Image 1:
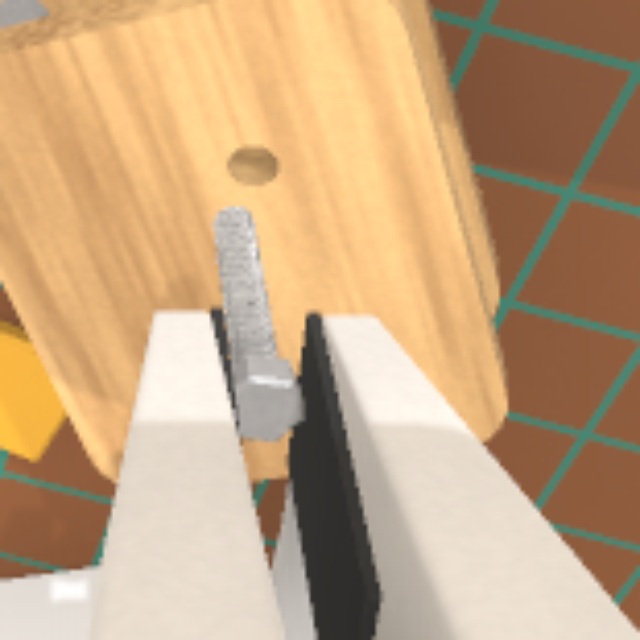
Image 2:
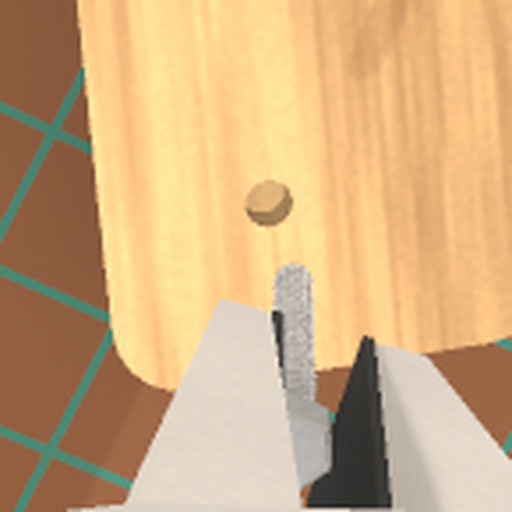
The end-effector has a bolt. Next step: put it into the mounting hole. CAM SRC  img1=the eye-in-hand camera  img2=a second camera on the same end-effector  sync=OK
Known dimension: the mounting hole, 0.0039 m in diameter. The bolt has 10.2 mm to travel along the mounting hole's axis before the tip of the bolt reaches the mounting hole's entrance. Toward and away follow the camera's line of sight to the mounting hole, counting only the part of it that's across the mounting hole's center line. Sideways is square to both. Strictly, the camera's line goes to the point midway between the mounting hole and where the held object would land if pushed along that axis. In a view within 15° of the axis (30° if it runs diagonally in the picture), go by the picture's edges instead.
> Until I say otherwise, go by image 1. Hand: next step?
Swing the bolt's tail end 7 deg left and 9 deg away from the camera, pivoting on its tip. Move the bolt 1.0 mm right and 2.6 mm away from the camera. Then push it straight in.
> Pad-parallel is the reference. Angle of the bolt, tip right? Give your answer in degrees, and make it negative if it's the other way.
0
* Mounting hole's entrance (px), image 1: [253, 166]
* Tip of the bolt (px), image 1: [233, 222]
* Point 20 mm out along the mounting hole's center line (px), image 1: [236, 345]
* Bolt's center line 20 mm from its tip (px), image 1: [259, 389]
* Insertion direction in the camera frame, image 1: [0.16, -0.68, 0.72]
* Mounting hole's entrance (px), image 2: [269, 203]
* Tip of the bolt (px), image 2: [293, 280]
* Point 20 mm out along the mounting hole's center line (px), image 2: [313, 291]
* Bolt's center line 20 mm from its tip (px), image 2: [292, 432]
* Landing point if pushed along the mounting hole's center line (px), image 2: [272, 237]
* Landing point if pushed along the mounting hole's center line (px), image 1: [242, 137]
